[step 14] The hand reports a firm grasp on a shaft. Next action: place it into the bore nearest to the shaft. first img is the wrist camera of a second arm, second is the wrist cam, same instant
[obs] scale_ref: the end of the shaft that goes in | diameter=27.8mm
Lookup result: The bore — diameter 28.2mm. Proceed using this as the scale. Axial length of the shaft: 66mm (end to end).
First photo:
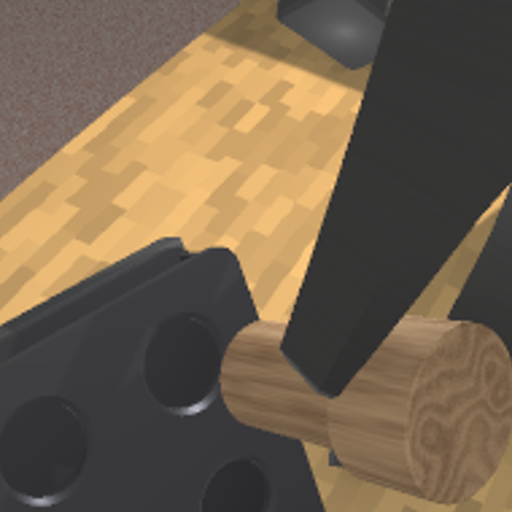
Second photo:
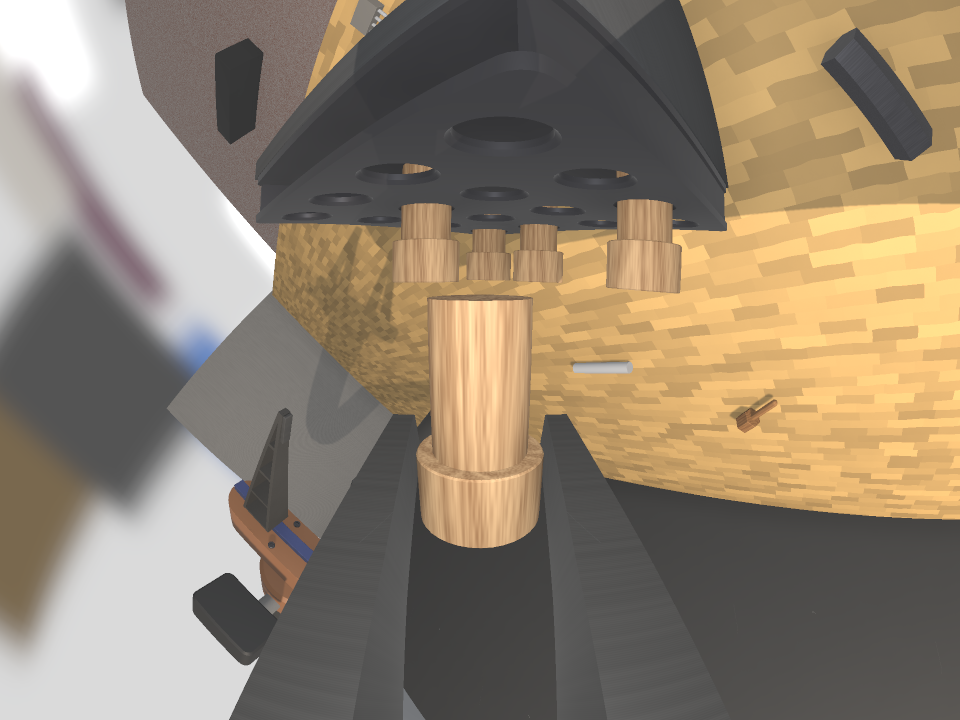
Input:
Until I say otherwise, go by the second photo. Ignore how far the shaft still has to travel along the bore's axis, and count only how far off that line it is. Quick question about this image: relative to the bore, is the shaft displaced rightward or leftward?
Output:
It's displaced leftward.
